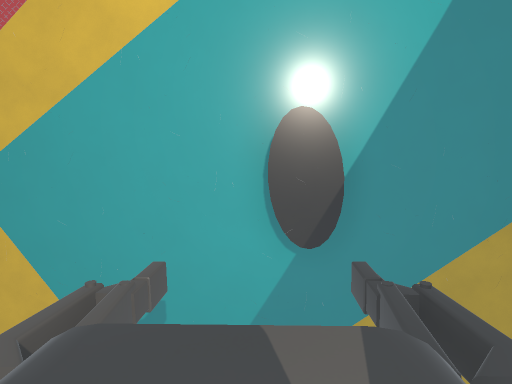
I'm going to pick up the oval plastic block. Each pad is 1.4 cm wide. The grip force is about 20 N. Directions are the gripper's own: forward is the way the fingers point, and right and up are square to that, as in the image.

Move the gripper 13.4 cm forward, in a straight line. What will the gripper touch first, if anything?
Nothing
